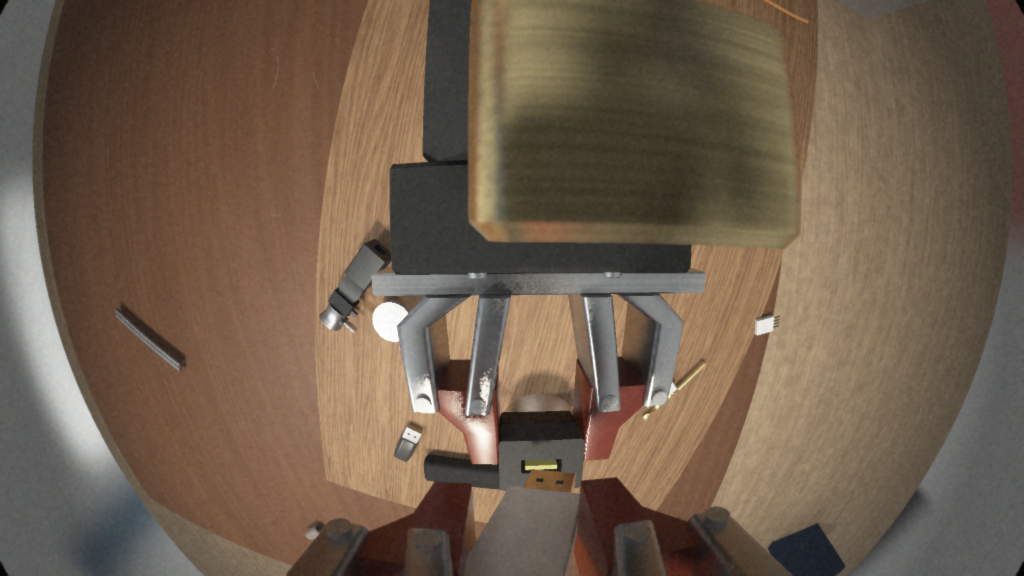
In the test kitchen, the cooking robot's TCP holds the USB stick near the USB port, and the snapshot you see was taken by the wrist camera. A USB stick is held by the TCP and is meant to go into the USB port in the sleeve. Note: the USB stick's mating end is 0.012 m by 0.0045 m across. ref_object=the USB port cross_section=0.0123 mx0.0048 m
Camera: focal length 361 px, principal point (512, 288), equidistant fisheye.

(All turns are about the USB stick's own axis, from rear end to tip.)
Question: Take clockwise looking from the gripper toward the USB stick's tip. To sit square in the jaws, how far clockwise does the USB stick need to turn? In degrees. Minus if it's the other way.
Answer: 0
